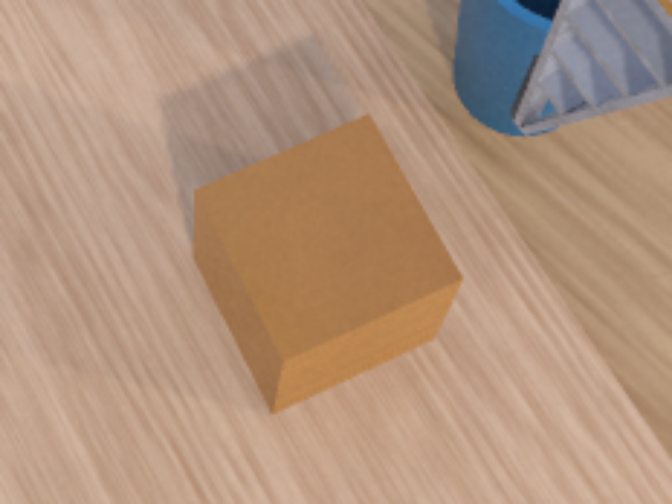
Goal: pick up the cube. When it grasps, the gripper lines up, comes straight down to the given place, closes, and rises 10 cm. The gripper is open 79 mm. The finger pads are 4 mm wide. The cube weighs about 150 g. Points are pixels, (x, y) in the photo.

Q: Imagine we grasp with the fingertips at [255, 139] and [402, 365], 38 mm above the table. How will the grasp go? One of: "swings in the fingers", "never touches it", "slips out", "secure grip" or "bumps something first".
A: secure grip
